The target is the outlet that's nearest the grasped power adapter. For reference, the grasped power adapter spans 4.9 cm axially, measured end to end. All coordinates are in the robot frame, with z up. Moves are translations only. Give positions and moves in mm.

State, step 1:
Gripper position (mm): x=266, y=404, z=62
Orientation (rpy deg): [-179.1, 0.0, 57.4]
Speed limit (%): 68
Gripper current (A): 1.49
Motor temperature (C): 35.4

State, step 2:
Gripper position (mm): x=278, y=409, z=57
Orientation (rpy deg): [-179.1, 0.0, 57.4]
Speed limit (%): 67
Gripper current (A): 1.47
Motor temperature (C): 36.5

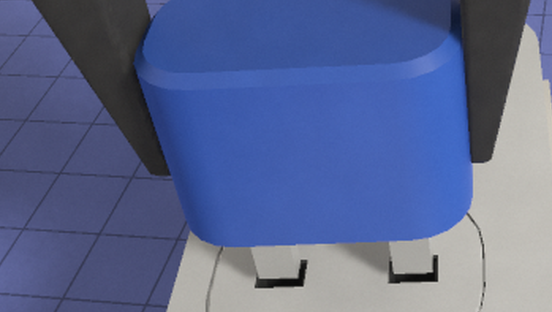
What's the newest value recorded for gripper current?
1.47 A
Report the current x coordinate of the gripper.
278
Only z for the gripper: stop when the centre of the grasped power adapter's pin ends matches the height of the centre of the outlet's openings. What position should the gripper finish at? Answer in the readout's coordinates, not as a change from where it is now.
x=278, y=409, z=56
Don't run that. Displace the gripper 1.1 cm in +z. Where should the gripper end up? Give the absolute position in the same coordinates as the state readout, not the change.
x=278, y=409, z=68
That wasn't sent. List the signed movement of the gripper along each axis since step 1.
x=12, y=5, z=-5
